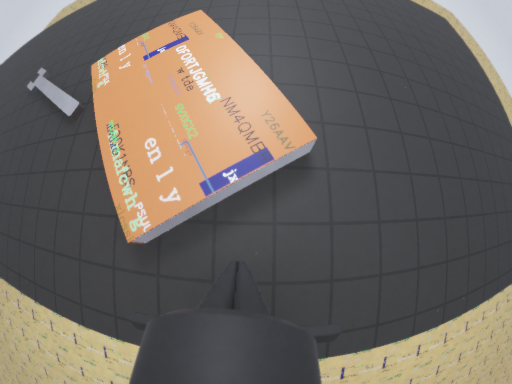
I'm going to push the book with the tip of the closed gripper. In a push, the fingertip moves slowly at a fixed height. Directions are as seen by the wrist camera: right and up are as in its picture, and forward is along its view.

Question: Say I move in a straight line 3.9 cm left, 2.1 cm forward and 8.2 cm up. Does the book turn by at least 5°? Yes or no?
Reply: No

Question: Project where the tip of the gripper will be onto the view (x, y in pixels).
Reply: (185, 136)

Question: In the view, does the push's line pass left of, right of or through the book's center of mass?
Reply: Through it

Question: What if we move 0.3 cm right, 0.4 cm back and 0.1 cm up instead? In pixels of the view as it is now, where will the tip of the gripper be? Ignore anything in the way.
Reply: (242, 265)
